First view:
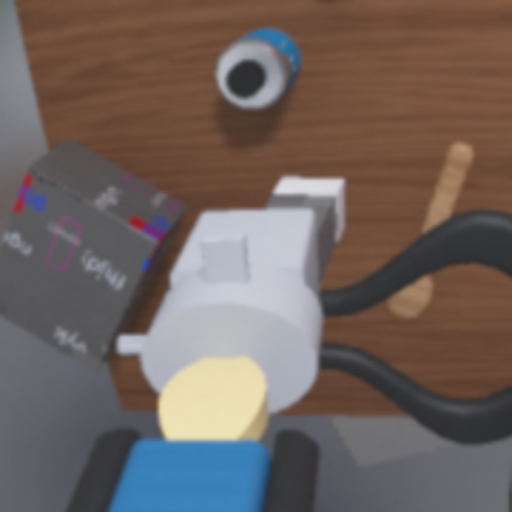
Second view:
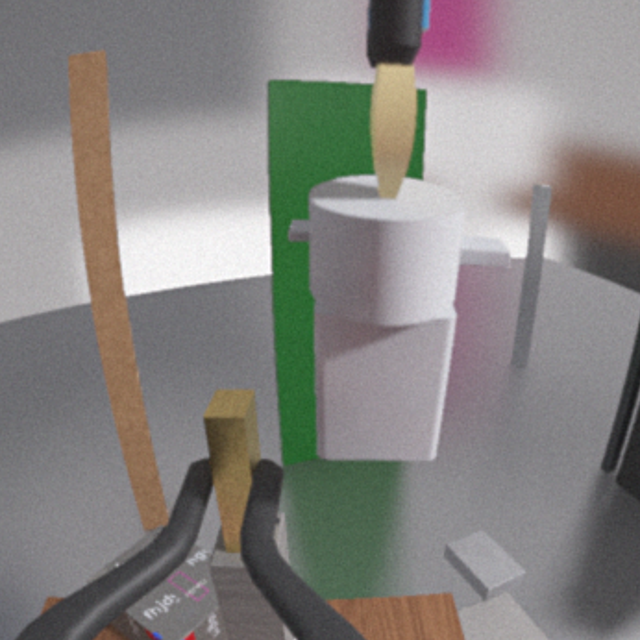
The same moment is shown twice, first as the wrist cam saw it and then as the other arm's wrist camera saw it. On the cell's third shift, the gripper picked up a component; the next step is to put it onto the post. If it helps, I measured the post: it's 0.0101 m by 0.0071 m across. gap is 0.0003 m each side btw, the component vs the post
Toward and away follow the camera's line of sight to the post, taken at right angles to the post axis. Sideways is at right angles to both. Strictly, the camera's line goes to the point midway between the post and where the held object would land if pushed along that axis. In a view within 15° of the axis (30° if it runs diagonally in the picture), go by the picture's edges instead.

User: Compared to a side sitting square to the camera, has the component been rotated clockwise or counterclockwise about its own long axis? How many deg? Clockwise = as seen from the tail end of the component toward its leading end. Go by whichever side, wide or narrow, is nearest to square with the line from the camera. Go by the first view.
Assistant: counterclockwise, 21°
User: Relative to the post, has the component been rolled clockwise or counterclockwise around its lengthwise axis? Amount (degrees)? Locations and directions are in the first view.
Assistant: counterclockwise, 1°
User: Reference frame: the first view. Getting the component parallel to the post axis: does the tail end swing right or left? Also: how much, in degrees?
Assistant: left, 6°
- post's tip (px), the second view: x=229, y=402
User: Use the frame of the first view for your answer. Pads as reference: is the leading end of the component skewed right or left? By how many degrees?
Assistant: 0°
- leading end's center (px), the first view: x=260, y=254
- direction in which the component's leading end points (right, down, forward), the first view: [0.02, -0.59, 0.81]
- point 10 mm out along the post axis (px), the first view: x=216, y=393
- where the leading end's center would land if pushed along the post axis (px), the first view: x=263, y=249
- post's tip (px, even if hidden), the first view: x=231, y=363
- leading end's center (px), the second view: x=374, y=418
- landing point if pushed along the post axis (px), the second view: x=373, y=429
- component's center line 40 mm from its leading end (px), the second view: x=389, y=152
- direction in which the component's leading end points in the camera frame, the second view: [-0.03, 0.77, 0.64]
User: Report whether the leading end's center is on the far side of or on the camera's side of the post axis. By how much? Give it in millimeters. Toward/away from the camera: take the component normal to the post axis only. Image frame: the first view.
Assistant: camera's side, 25.8 mm
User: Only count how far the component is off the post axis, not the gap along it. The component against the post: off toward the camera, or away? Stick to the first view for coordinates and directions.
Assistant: toward the camera
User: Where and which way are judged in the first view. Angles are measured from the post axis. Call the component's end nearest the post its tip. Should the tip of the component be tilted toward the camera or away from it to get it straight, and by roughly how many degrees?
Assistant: Toward the camera, 4°
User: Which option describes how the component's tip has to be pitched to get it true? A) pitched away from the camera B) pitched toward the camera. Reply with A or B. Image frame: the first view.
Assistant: B
